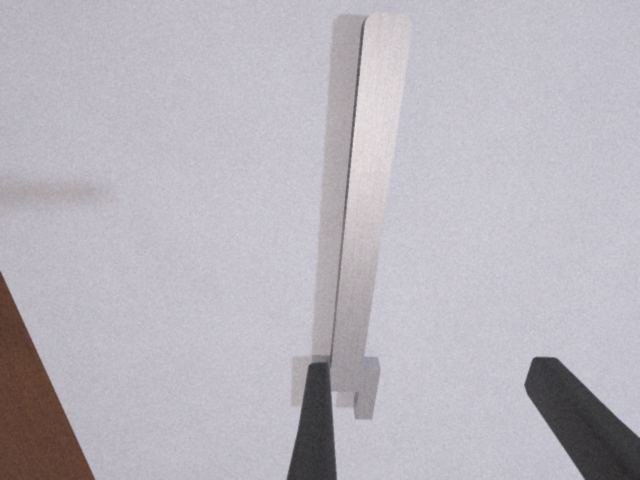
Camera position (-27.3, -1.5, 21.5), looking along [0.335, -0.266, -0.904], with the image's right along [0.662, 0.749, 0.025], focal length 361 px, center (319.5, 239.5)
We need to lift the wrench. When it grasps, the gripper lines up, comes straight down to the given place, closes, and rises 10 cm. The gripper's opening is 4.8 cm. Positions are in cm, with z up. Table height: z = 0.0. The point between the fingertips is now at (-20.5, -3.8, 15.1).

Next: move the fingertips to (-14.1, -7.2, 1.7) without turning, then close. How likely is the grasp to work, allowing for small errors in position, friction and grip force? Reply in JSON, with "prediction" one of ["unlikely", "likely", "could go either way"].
{"prediction": "unlikely"}
